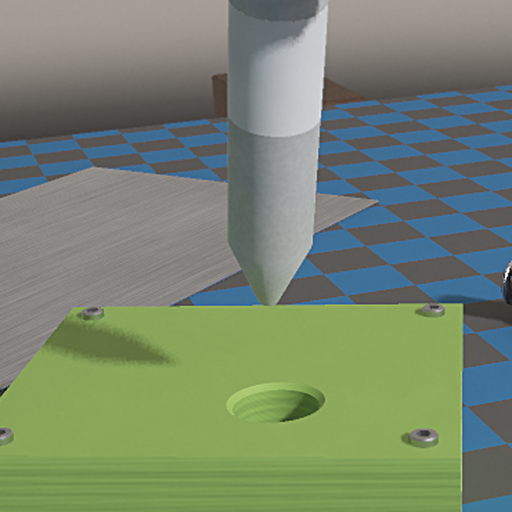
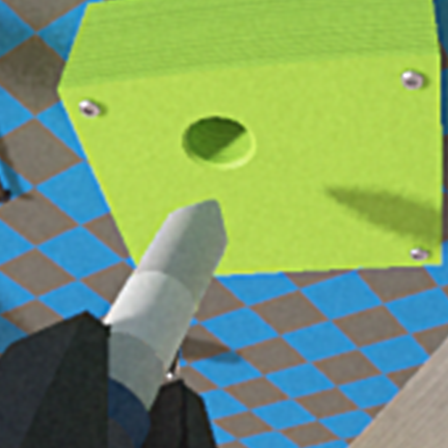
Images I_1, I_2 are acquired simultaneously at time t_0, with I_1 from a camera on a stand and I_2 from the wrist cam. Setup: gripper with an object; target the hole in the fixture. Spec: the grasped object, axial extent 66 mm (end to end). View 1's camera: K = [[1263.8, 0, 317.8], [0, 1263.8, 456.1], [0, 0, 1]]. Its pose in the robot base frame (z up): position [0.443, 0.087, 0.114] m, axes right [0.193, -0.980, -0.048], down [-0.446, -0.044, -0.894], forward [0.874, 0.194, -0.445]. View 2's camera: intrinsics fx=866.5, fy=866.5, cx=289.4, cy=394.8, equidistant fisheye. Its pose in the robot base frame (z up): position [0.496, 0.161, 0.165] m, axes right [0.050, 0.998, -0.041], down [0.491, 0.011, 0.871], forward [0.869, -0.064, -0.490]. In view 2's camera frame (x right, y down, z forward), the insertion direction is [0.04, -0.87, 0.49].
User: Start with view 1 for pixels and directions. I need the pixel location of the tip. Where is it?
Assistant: (268, 299)

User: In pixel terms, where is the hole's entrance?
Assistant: (275, 401)

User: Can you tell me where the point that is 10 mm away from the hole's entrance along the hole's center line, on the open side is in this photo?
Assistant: (271, 344)

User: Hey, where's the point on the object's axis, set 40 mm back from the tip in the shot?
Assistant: (276, 63)

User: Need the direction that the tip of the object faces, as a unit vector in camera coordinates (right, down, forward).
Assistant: [-0.06, 0.71, 0.71]

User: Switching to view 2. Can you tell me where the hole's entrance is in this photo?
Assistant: (218, 143)

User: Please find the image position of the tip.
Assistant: (212, 205)

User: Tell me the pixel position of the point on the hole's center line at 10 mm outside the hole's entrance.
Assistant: (214, 177)

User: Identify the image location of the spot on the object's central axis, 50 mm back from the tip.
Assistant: (124, 367)

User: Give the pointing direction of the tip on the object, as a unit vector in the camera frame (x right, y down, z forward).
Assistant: [0.21, -0.68, 0.71]

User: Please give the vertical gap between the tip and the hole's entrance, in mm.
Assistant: 17.2 mm

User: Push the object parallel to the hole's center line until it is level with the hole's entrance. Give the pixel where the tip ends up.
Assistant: (220, 146)

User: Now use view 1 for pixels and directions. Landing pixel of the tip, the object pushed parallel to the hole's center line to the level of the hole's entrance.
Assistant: (274, 399)

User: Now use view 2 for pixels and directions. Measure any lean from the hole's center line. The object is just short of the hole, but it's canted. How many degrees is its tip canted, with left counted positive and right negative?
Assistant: -13°

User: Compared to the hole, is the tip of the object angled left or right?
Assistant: Right.

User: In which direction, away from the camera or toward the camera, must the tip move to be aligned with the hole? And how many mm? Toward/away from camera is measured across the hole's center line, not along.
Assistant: Toward, 0.6 mm

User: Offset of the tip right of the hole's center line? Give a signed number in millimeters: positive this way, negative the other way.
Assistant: 0.4

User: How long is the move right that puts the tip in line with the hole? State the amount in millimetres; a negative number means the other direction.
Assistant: -0.4

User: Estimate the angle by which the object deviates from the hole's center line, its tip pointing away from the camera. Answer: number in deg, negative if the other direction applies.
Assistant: 15

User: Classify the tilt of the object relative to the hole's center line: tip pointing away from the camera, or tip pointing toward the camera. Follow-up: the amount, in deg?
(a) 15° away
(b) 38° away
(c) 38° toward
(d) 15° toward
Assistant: a
